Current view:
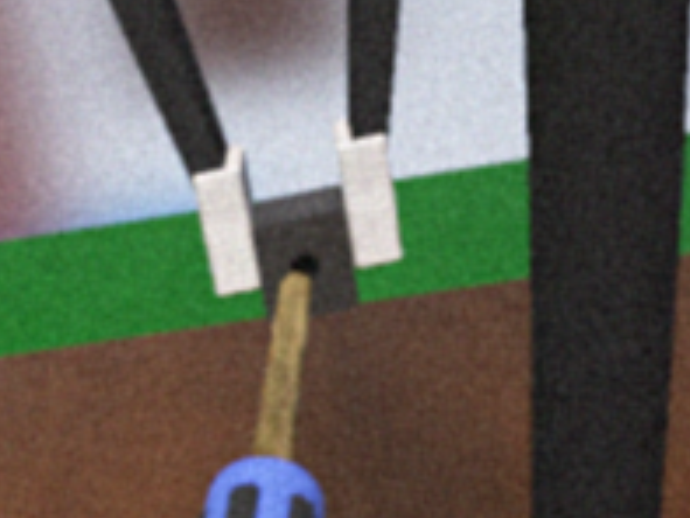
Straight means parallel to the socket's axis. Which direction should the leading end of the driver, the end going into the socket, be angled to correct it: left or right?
left
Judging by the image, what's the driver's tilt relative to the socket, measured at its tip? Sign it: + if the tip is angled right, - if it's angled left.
3.5°
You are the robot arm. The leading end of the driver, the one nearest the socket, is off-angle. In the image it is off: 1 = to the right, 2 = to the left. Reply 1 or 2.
1
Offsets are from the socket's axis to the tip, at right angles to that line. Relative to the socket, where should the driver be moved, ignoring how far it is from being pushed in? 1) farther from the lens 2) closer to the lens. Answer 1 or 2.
1
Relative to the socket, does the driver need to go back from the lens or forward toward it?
Back from the lens, 1.6 mm.
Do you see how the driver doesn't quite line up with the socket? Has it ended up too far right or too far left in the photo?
It's ended up too far left.
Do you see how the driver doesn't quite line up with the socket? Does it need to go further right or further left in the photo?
It needs to go further right.
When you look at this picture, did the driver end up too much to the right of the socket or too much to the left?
left
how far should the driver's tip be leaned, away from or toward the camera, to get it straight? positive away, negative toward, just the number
+7.8°
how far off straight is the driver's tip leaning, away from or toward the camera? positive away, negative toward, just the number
-7.8°
